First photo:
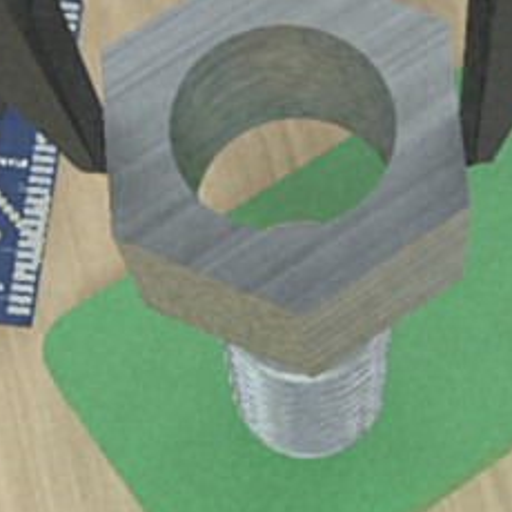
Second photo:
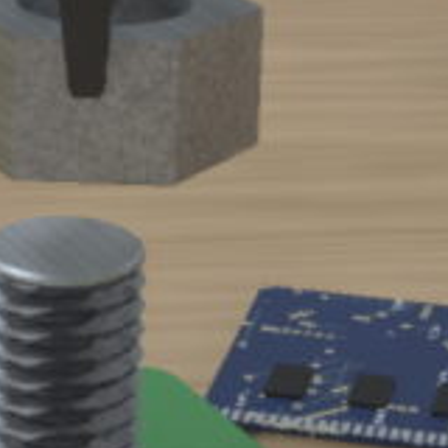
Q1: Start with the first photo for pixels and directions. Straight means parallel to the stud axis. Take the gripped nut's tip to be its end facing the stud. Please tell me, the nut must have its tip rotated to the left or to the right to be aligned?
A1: To the left.
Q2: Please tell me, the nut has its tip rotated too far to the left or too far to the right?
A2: Too far to the right.
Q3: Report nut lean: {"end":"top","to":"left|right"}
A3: {"end":"top","to":"left"}
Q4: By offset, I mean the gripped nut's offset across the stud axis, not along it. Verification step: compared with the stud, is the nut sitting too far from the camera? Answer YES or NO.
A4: YES
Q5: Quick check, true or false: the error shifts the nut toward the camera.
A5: False
